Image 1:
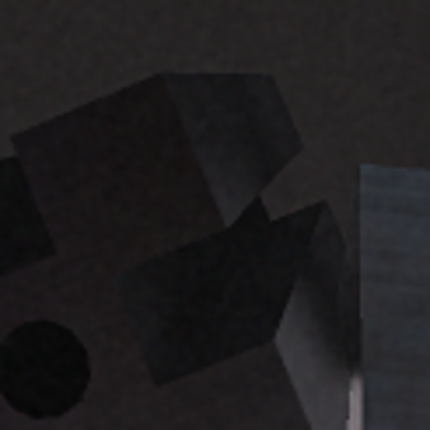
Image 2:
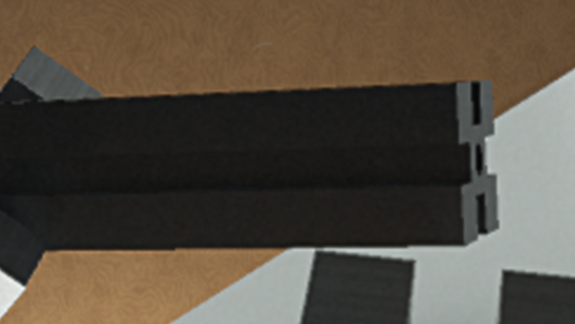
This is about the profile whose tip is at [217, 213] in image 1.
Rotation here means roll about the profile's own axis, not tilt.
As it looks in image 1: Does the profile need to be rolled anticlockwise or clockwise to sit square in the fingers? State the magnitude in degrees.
Clockwise, 28.6 degrees

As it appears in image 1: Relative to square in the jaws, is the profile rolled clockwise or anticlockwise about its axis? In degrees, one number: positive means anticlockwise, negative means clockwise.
28.6
